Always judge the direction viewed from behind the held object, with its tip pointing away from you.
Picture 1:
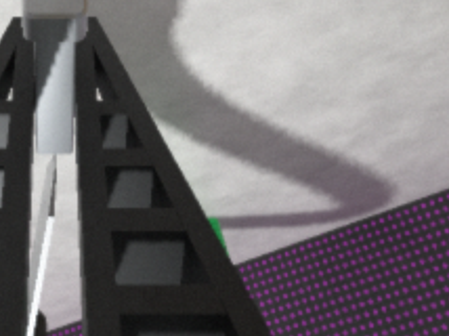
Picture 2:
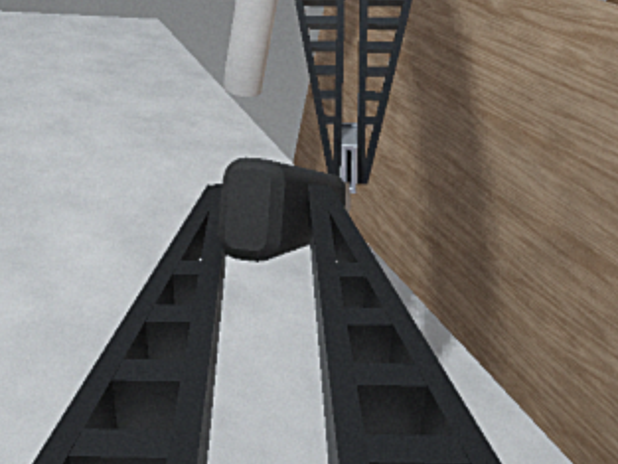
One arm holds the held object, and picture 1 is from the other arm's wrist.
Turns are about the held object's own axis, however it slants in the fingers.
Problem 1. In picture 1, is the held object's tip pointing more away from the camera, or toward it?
Toward
